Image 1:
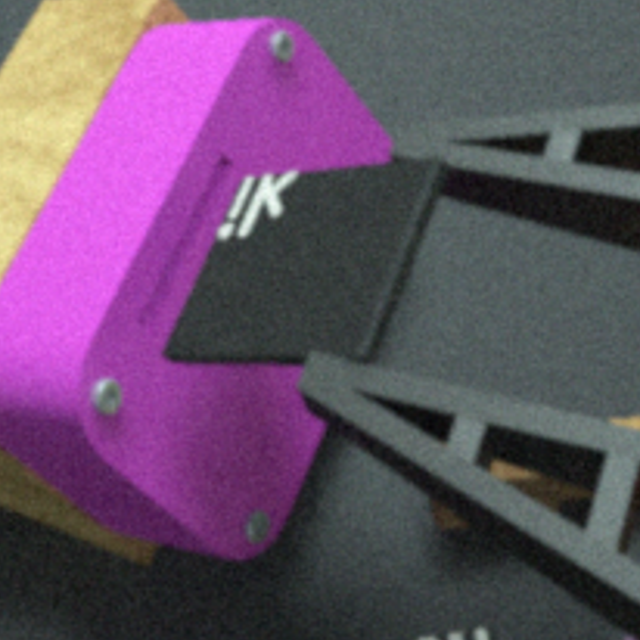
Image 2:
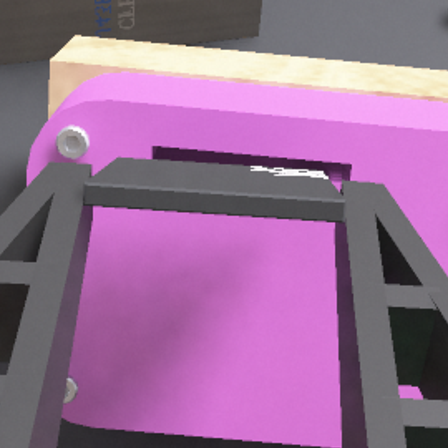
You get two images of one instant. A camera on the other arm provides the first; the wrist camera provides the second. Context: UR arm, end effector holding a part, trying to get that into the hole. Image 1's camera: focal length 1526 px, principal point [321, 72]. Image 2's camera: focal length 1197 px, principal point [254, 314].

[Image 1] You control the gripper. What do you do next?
Tilt the part's back end 5° toward the bottom of the picture and 8° away from the viewer, pivoting on its leading end. Move the part 3.2 mm toward the top of the picture and 1.9 mm away from the viewer. Then push it straight in.

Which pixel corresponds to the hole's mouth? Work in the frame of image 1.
[187, 240]

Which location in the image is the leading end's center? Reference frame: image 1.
[207, 268]

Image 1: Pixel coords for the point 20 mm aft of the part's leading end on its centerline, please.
[327, 262]

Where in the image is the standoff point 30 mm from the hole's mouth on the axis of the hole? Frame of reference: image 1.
[389, 251]

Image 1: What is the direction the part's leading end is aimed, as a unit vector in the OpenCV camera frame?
[-0.70, 0.12, 0.71]

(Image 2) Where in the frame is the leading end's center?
[219, 172]

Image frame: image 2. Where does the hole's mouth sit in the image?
[251, 164]

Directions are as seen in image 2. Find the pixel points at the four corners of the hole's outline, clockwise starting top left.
[152, 145], [352, 164], [349, 183], [151, 165]

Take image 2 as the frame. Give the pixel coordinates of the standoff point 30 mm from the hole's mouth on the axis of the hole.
[250, 237]

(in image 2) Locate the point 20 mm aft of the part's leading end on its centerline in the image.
[217, 189]

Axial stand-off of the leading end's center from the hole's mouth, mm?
5.4 mm

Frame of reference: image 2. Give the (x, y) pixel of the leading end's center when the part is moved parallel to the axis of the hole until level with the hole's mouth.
[221, 161]

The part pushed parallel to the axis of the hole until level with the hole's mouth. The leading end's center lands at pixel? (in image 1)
[174, 266]
